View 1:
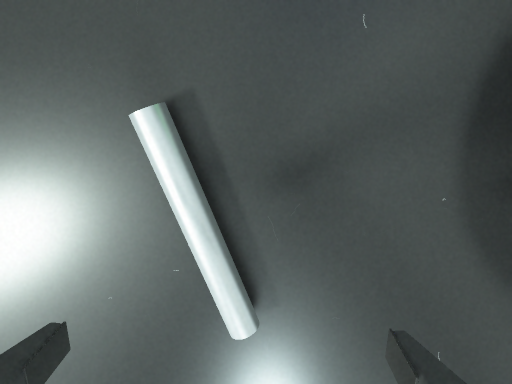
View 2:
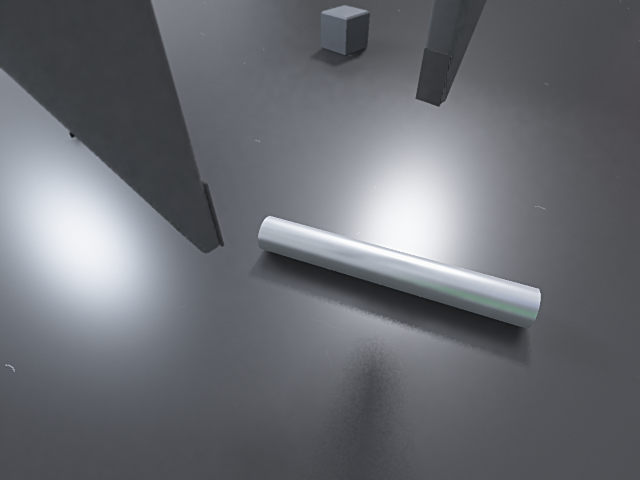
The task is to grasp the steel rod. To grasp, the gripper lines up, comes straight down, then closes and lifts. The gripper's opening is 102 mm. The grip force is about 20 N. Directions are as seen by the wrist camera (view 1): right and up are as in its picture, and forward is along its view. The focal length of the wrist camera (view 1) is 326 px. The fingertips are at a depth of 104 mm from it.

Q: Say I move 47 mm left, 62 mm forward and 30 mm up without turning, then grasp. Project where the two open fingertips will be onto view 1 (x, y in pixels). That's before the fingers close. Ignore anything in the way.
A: (46, 223) and (245, 227)

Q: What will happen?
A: It's held firmly, and lifts cleanly.
